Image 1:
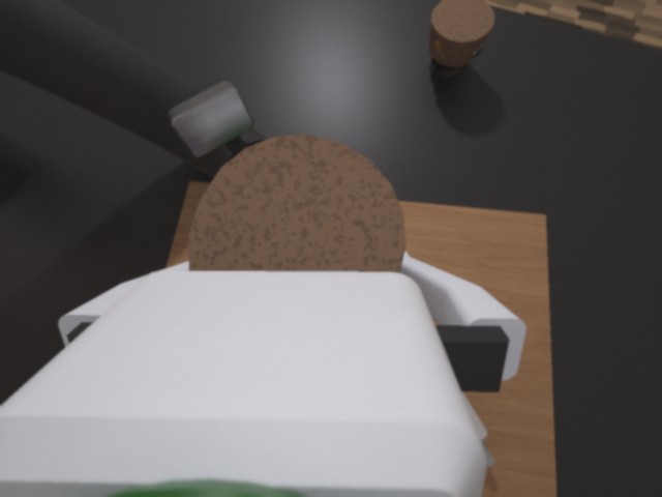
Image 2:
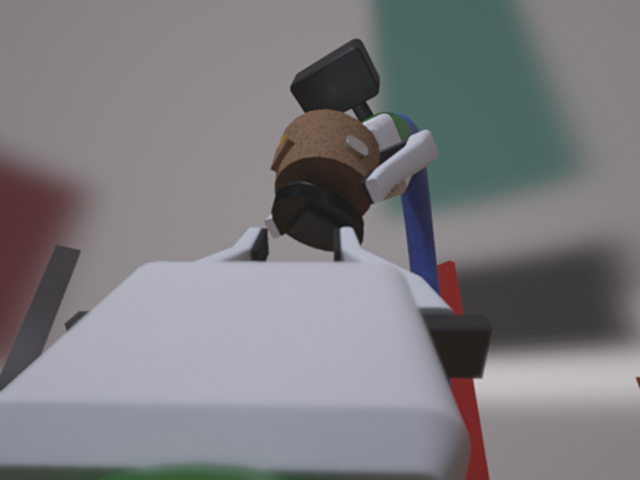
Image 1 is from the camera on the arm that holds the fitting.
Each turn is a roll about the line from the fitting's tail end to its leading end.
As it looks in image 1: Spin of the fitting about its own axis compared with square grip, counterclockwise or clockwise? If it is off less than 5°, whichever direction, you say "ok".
clockwise
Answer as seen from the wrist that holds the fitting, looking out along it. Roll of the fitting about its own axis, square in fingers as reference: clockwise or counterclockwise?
clockwise
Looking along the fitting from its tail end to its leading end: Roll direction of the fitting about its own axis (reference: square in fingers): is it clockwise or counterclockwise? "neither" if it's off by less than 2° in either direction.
clockwise
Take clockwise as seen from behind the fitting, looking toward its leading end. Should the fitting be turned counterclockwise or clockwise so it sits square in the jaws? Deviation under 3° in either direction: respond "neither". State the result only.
counterclockwise
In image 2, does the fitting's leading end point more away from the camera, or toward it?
toward
